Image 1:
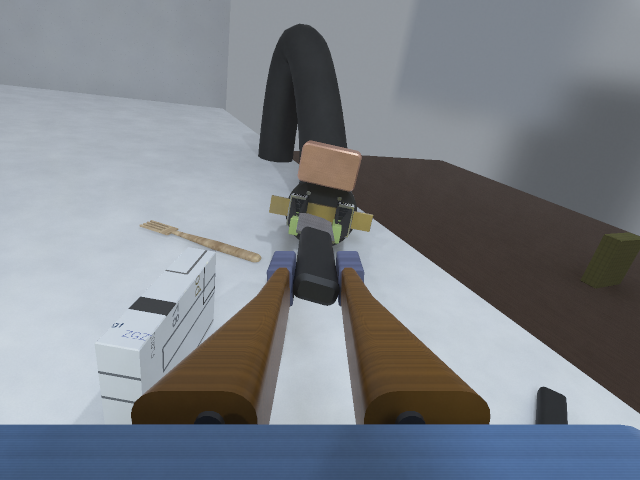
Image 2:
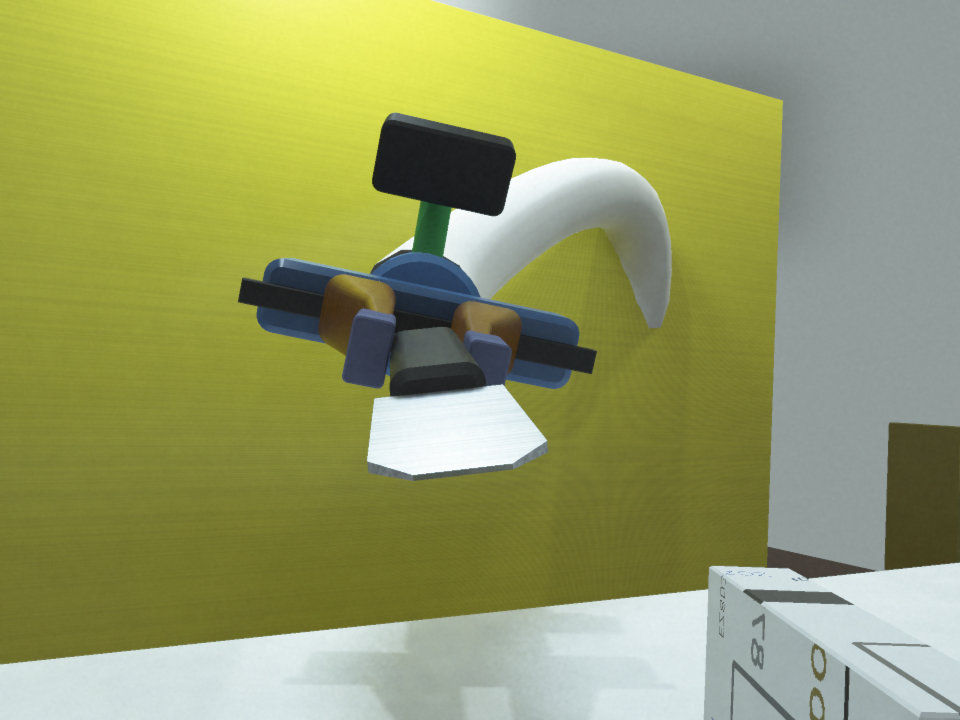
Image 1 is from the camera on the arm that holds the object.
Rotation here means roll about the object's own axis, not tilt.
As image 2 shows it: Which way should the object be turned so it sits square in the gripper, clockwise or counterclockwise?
Clockwise

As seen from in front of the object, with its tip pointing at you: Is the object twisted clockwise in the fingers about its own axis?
No

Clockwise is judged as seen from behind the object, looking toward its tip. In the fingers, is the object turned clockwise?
Yes
